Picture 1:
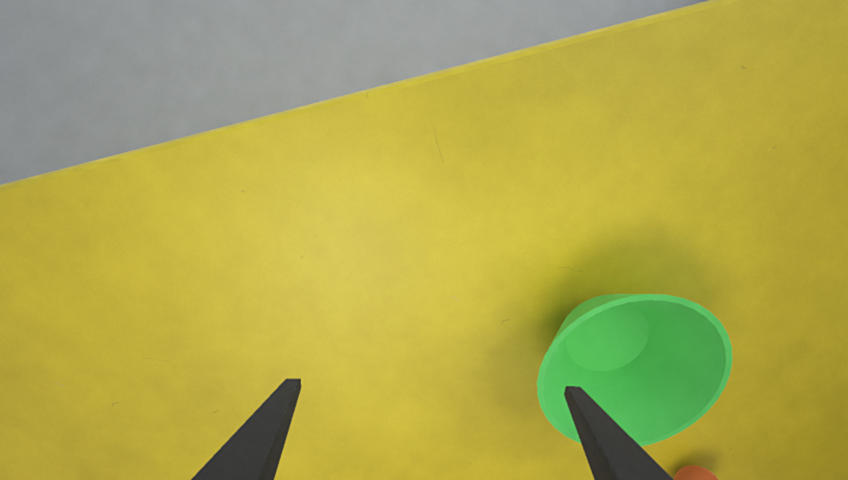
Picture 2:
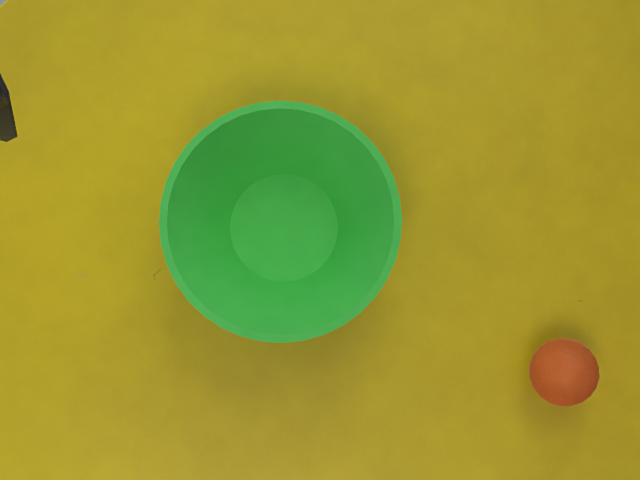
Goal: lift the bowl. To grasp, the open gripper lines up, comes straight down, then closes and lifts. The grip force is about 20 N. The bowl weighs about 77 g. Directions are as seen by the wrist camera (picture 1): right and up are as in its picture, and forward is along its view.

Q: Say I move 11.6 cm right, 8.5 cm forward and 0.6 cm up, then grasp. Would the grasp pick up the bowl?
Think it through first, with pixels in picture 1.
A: Open fingertips: (570, 318) and (735, 324)
Their height above the table: 4.5 cm
Way in: clear.
Between the pads: nothing. They close 0.3 cm short of it.
Answer: No

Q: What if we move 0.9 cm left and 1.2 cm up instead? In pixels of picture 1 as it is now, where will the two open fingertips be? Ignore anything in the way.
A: (272, 345) and (536, 353)

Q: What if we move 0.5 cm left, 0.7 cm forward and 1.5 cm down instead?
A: (292, 420) and (544, 427)

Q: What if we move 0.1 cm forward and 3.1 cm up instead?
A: (301, 288) and (563, 297)

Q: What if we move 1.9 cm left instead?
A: (242, 382) and (507, 390)

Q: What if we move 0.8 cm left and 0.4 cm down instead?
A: (276, 393) and (540, 400)

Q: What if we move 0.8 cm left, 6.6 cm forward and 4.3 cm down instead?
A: (322, 429) and (505, 433)

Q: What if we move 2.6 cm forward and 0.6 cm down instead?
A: (319, 376) and (544, 382)

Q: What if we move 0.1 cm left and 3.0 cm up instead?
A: (299, 290) and (563, 299)
